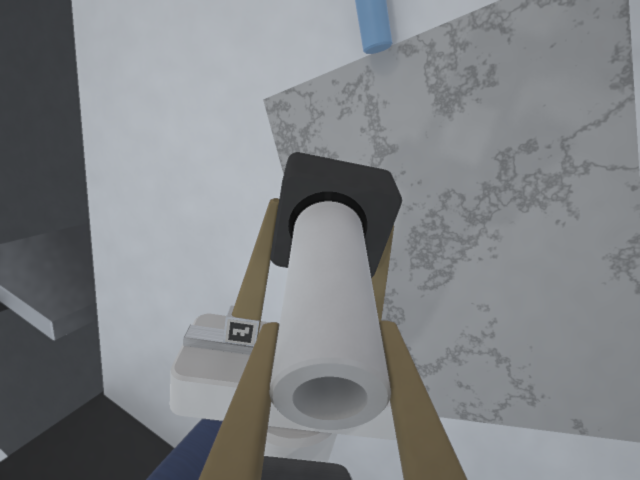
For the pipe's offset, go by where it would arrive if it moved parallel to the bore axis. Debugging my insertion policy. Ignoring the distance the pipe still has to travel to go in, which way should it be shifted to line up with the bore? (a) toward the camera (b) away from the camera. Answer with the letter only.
a
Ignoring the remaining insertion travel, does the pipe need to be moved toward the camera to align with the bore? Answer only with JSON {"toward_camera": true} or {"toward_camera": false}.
{"toward_camera": true}
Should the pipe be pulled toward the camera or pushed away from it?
pulled
